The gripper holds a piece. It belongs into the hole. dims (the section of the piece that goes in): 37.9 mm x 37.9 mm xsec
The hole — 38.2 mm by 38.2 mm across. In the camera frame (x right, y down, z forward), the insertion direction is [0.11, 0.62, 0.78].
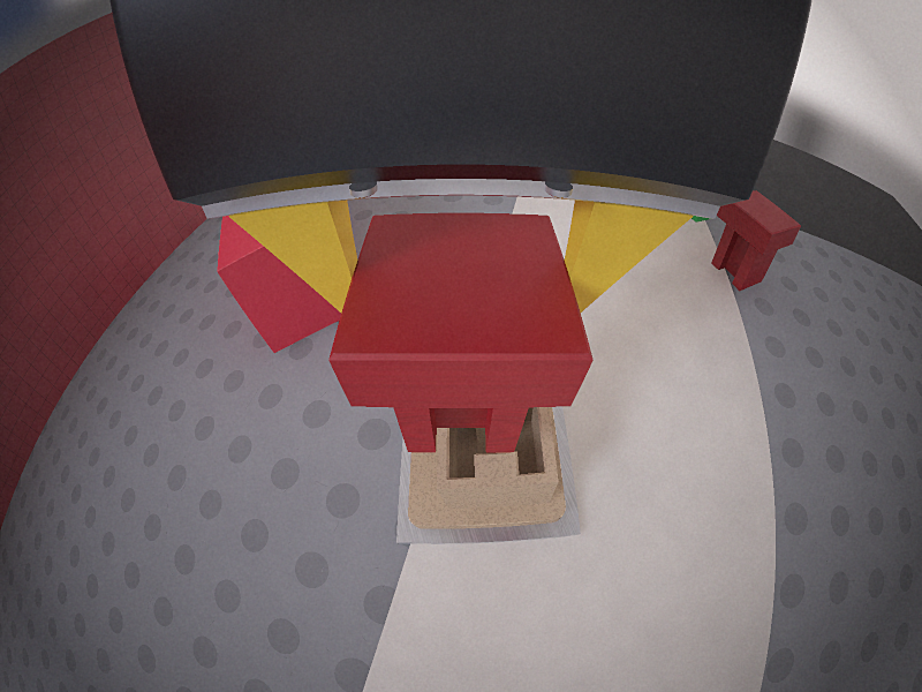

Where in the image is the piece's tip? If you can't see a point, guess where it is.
(461, 406)
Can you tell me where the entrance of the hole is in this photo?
(494, 432)
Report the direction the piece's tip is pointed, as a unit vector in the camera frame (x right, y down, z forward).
[0.00, 0.62, 0.78]
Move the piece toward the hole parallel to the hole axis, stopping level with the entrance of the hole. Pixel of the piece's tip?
(465, 427)
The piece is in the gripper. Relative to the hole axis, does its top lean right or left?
Right
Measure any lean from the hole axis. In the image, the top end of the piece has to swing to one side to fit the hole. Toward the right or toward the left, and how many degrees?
Toward the left, 6°
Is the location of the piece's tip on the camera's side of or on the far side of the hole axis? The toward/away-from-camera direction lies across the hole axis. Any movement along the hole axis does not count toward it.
Far side
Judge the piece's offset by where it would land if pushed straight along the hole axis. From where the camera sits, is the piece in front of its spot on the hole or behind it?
behind
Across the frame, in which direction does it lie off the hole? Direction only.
left
